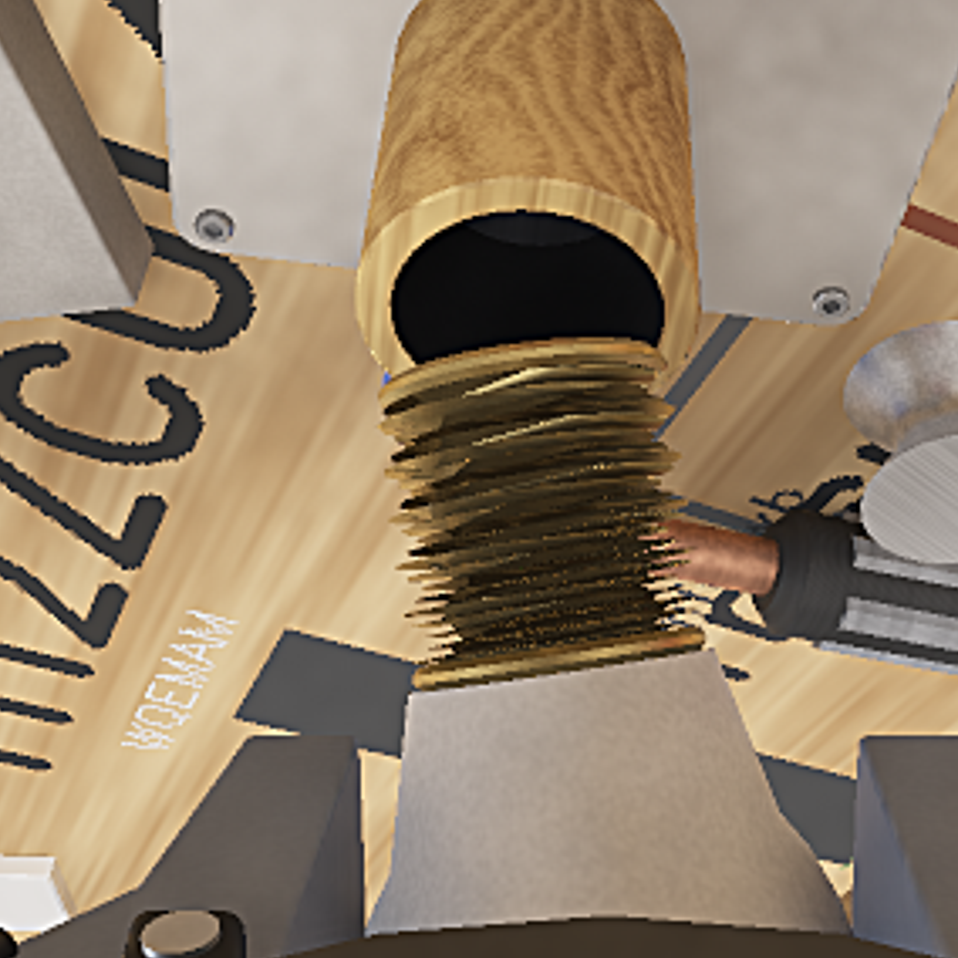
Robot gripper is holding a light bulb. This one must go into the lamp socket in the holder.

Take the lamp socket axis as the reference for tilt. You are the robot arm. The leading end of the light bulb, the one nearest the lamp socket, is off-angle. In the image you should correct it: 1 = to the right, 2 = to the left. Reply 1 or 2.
1
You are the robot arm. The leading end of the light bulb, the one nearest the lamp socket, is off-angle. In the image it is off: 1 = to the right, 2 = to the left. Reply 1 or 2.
2
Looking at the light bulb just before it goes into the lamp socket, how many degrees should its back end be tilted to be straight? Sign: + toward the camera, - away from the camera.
+33°
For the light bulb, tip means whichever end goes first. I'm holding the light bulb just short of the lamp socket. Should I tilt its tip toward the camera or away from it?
Away from the camera.
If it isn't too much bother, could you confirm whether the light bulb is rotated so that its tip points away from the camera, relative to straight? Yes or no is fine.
No
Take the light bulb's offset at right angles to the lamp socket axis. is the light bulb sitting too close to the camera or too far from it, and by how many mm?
too close to the camera, 7 mm
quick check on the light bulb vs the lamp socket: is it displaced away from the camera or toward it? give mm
toward the camera, 7 mm
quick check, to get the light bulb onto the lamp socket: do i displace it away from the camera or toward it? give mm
away from the camera, 7 mm
